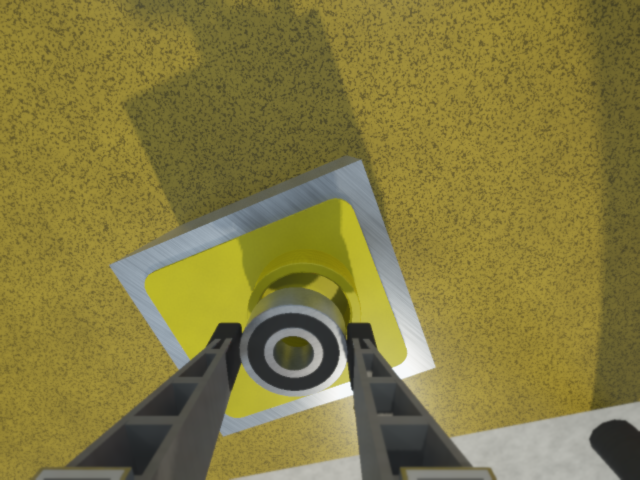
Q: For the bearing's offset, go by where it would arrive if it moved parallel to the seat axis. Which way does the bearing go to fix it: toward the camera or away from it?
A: Toward the camera, 1.3 mm.
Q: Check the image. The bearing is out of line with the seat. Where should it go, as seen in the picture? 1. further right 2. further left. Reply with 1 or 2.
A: 1
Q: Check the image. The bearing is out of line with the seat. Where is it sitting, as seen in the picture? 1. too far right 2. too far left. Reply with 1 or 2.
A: 2
